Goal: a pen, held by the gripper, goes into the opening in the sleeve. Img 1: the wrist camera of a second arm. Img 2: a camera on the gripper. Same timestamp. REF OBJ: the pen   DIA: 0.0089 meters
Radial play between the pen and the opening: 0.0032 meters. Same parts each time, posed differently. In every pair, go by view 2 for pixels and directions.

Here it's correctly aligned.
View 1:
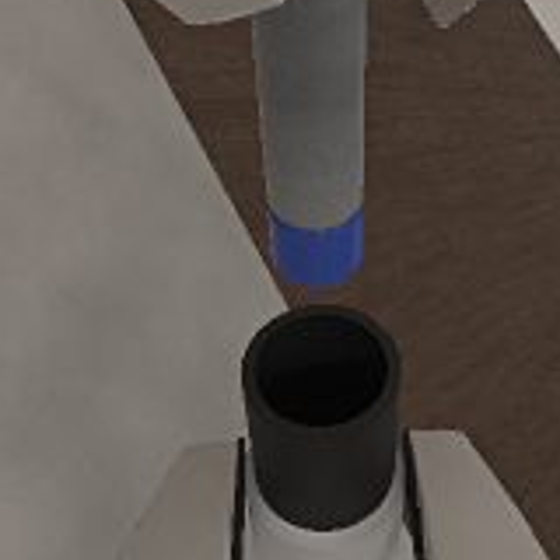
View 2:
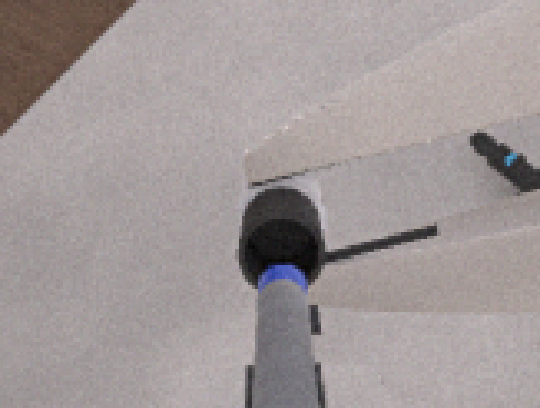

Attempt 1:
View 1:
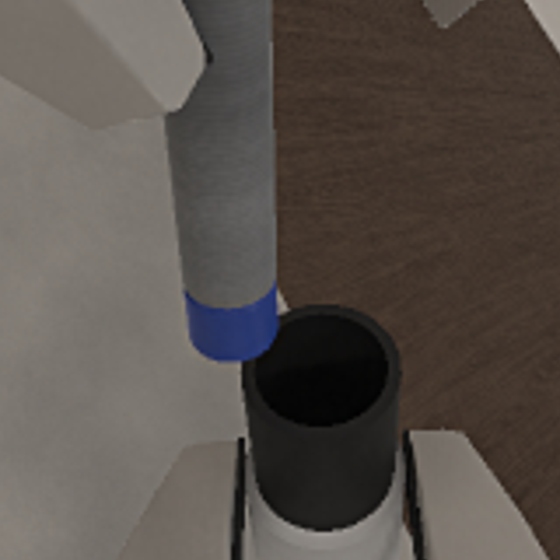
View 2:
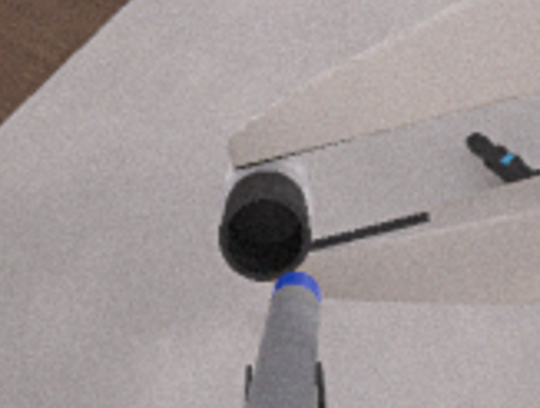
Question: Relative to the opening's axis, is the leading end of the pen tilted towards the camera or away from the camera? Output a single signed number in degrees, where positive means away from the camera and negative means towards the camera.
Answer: +1
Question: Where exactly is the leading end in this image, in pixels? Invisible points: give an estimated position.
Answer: (296, 293)
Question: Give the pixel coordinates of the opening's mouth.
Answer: (264, 237)
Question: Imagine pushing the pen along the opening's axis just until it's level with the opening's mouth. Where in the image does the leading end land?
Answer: (295, 272)
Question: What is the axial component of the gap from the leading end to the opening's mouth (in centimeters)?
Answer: 1.2

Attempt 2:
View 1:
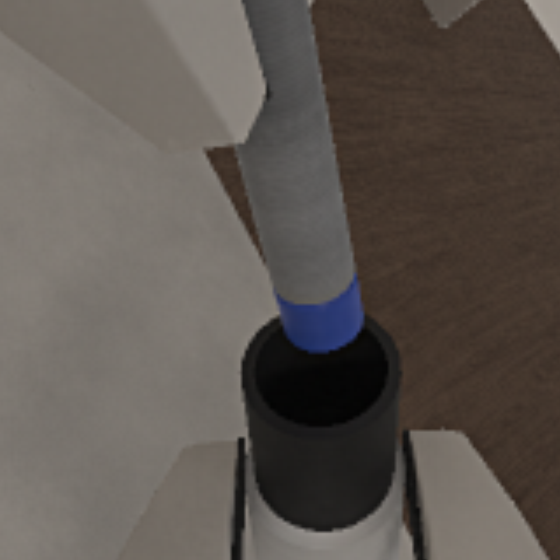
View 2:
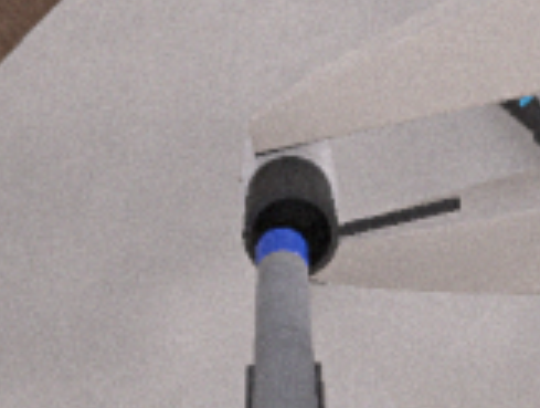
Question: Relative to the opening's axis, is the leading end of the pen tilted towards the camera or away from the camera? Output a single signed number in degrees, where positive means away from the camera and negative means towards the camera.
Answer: -7
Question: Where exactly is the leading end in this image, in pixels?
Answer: (281, 247)
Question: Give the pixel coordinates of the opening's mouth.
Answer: (291, 235)
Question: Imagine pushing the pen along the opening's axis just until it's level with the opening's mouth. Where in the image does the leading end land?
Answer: (281, 235)
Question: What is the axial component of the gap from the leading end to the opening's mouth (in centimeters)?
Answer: 0.6

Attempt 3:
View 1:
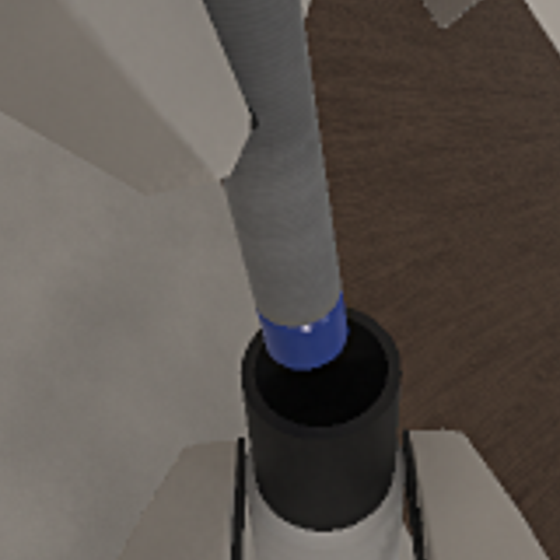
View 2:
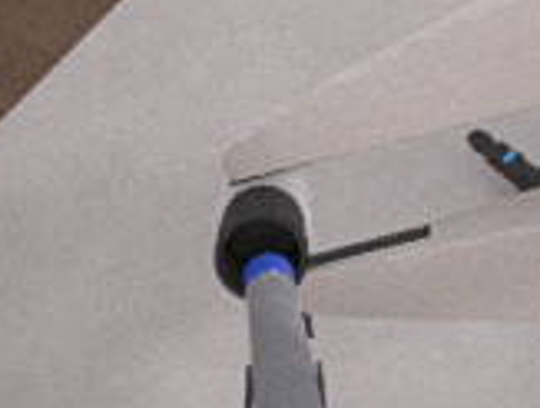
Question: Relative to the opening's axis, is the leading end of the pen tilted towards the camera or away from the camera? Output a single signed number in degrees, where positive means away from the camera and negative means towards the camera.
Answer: -4
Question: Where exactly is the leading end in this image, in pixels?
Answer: (268, 275)
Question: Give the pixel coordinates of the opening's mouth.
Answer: (261, 257)
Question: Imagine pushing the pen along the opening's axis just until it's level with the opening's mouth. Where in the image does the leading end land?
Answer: (268, 262)
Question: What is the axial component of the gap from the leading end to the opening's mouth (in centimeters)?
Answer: 0.7

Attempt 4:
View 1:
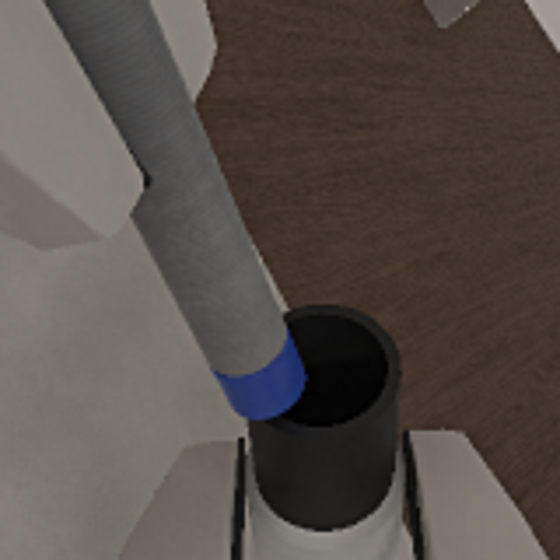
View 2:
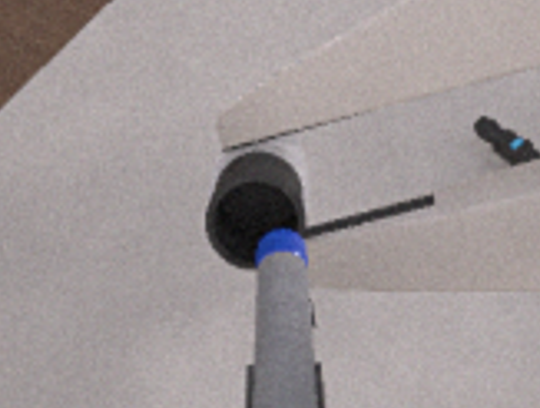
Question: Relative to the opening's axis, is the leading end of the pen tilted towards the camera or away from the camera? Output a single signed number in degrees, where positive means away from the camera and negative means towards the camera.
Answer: -13
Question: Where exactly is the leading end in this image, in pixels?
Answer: (282, 248)
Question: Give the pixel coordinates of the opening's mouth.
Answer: (255, 222)
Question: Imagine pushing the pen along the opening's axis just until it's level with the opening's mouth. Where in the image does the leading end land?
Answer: (282, 247)
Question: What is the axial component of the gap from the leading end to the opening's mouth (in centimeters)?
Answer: 0.1
